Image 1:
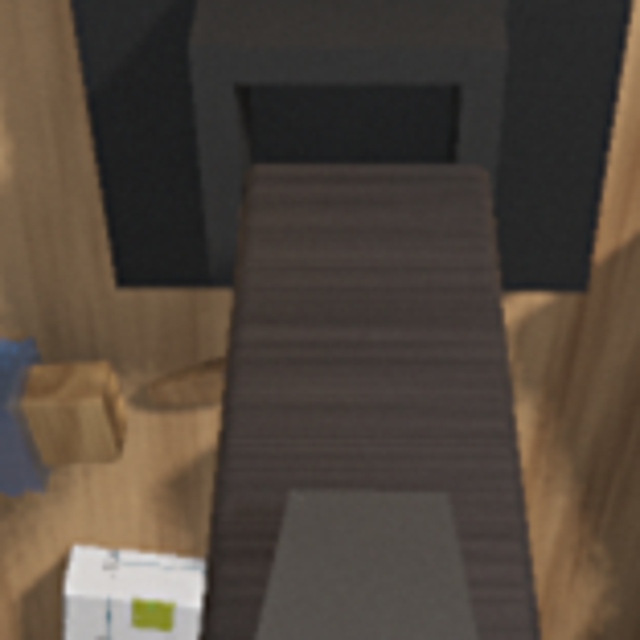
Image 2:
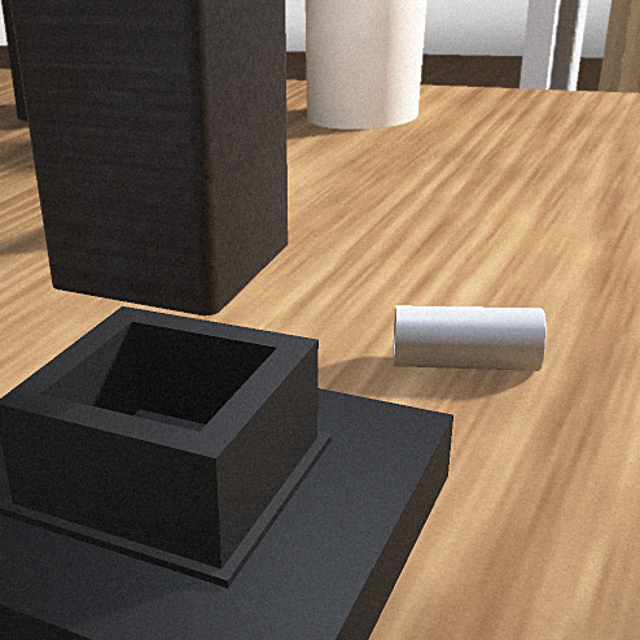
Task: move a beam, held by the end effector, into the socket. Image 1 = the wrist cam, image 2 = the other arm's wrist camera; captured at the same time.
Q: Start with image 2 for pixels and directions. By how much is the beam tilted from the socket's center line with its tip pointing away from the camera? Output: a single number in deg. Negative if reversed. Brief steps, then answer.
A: If it were straight, the beam would be seen about 68° from end-on
It's seen about 66° from end-on
Its tail end leans 68 - 66 = 2° toward the camera, so its tip points away from the camera
Answer: 2

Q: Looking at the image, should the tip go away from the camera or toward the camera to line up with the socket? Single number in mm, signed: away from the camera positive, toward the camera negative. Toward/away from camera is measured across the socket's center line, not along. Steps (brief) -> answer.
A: Image 2: tip at [172, 263], socket at [161, 370]
Image 1: tip at [365, 256], socket at [348, 176]
Let g be the gap along the axis, d the offset away from image 2's camera, and s the offset to the right in image 2
s ≈ 3.1 mm
In image 2 it looks 17.4 mm out along the axis: 0.88 g + 0.47 d - 0.01 s = 17.4
In image 1 it looks 10.2 mm out along the axis: 0.59 g - 0.68 d - 0.43 s = 10.2
Solving: g = 19.7 mm, d = 0.2 mm
Answer: -0.2
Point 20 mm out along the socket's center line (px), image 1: [345, 267]
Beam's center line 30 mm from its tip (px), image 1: [366, 434]
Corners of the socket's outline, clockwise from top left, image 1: [233, 83], [462, 84], [450, 260], [246, 258]
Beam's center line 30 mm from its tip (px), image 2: [158, 79]
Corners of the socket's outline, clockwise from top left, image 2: [40, 393], [131, 321], [277, 347], [199, 431]
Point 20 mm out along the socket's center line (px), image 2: [153, 263]
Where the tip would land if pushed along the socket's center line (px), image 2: [179, 368]
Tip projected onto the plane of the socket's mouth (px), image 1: [366, 166]

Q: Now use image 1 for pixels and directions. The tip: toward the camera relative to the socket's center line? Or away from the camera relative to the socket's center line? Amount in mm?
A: Toward, 1.8 mm

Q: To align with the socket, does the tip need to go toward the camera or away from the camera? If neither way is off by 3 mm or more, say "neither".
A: neither
